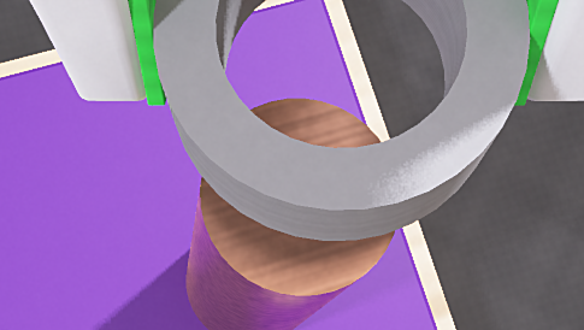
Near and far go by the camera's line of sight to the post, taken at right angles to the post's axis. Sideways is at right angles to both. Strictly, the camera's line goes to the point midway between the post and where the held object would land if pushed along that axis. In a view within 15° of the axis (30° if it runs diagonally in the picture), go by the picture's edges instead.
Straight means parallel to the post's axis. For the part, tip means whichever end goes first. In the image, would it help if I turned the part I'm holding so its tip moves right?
No

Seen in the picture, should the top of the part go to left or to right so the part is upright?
right

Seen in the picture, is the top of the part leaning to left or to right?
left

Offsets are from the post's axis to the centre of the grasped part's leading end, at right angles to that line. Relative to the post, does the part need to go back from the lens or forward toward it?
Forward toward the lens, 8.9 mm.

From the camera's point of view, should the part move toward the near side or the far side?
Toward the near side.
